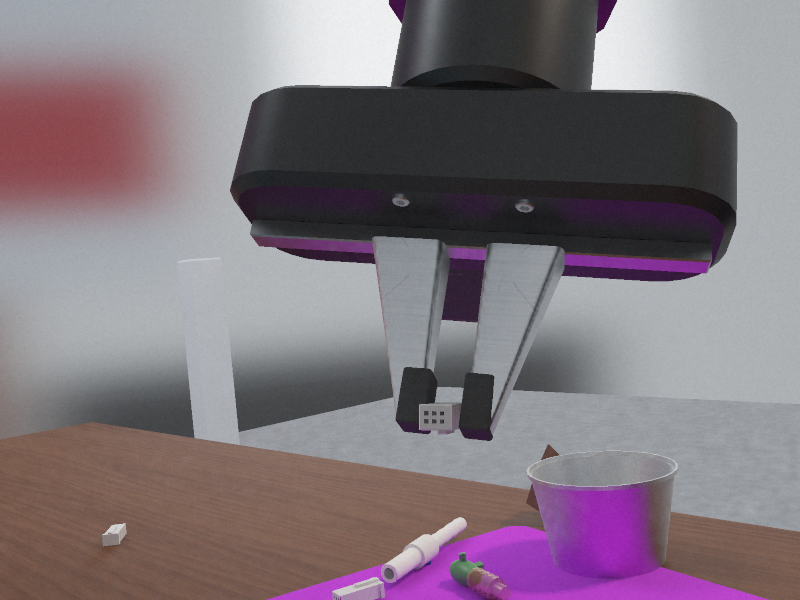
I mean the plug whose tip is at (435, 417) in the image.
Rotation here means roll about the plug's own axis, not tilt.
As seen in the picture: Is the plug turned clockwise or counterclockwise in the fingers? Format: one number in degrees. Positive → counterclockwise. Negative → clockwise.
5
